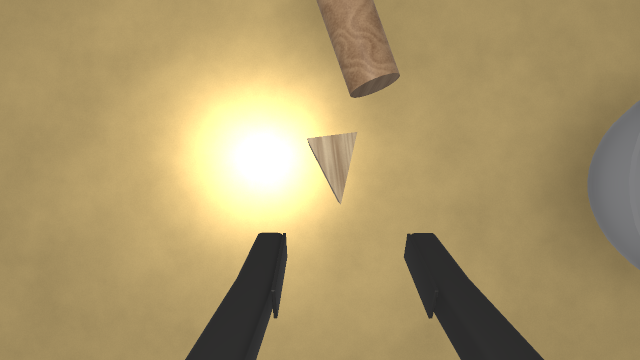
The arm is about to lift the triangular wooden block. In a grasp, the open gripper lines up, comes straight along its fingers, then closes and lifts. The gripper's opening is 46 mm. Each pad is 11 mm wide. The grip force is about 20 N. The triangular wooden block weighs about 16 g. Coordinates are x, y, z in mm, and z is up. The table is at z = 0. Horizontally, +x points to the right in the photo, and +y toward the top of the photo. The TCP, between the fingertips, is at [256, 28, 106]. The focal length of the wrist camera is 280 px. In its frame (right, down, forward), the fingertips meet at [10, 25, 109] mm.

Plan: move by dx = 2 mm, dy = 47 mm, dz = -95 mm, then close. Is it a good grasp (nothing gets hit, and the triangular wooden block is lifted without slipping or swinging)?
Yes.

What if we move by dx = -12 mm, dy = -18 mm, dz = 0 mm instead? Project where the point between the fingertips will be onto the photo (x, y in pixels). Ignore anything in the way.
[315, 292]

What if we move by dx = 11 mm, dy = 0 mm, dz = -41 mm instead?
[358, 228]

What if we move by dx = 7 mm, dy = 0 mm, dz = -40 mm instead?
[352, 228]

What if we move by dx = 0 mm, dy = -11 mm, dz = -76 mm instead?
[335, 235]

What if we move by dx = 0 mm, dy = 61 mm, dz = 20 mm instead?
[351, 68]

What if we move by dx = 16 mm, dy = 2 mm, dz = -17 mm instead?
[377, 232]

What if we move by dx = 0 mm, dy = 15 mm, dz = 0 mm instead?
[345, 206]

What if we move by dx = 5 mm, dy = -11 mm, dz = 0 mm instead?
[358, 274]
